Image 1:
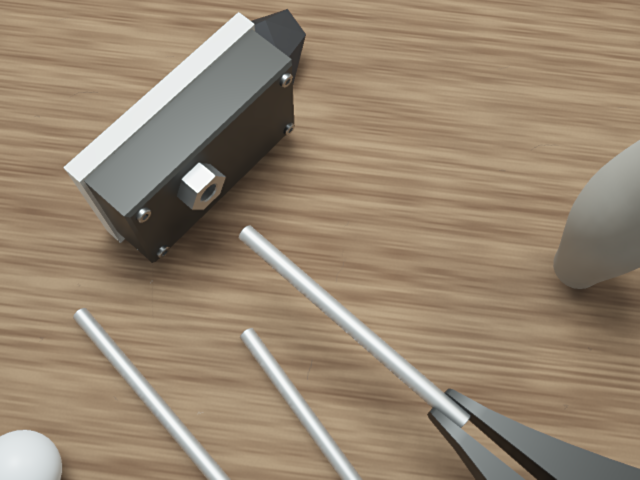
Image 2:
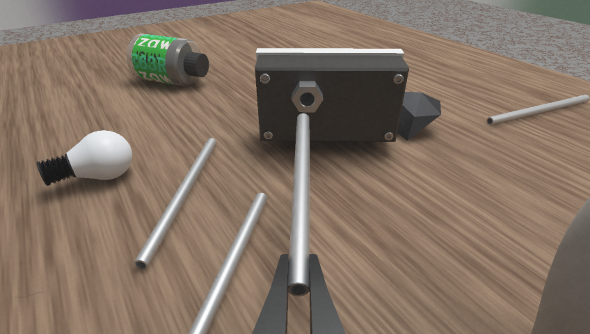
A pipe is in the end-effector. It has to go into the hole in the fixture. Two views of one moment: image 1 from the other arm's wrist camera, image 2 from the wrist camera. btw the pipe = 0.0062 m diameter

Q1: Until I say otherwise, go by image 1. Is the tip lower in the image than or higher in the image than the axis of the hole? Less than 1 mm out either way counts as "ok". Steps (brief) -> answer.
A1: Tip at (244, 232), hole at (209, 193)
Gap along the axis ≈ 19.6 mm
Pushed straight in, it lands at (205, 198)
Its miss has a component of 6.7 px toward the bottom of the picture
Scale that way ≈ 2.79 px/mm
Offset = 6.7 / 2.79 = 2.4 mm
Answer: lower
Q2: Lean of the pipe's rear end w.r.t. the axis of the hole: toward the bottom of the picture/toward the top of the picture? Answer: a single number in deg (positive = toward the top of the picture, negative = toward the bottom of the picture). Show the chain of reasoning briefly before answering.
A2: Tip at (244, 232)
50 mm back along its center line: (351, 324)
If it were straight, that would be at (352, 323)
The difference has a component of 1.7 px toward the bottom of the picture
At about 2.97 px/mm, that's 1.7 / 2.97 = 0.6 mm
Its rear end leans asin(0.6 / 50) = 1° that way, so its tip points toward the top of the picture
Answer: -1
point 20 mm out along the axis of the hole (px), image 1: (249, 227)
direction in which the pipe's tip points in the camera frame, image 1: [-0.74, -0.63, 0.24]
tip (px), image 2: (303, 119)
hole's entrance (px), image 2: (307, 99)
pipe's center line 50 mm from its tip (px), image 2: (301, 181)
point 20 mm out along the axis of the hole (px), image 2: (307, 117)
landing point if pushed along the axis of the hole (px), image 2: (303, 101)
